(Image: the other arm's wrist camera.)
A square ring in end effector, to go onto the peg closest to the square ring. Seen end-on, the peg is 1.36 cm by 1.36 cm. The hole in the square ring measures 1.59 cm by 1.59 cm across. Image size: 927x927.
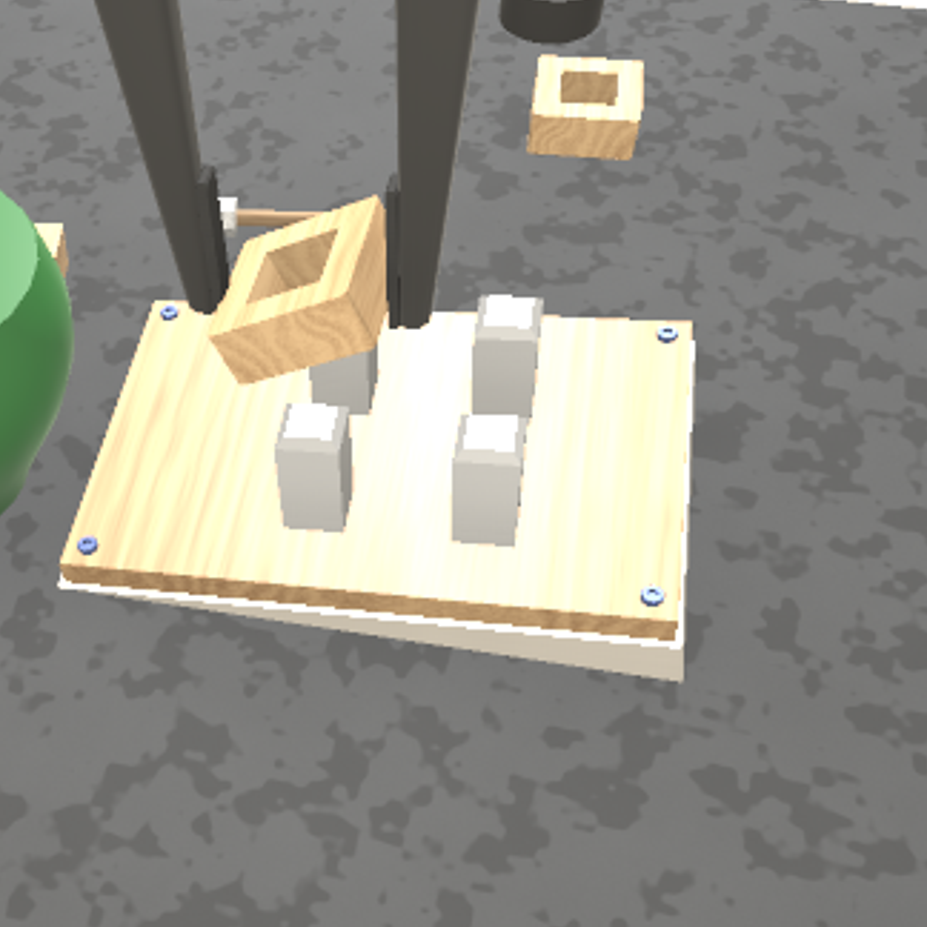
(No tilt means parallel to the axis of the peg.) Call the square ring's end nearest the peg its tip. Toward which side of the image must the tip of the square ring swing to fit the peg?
Left

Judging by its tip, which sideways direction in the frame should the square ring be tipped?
Left

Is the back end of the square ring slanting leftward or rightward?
It slants leftward.

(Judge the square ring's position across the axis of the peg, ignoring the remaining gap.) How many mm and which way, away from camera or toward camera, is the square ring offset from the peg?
2.1 mm toward the camera.

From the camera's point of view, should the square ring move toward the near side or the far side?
Toward the far side.

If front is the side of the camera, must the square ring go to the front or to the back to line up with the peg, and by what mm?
To the back, 2.1 mm.

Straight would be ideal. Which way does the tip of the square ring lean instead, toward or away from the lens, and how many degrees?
Toward the lens, 9°

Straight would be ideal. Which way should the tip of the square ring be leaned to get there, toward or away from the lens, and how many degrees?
Away from the lens, 9°

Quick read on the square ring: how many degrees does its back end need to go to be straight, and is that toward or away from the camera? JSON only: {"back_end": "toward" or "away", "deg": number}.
{"back_end": "toward", "deg": 9}

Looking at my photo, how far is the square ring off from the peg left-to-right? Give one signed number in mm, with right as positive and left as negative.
+3.8 mm
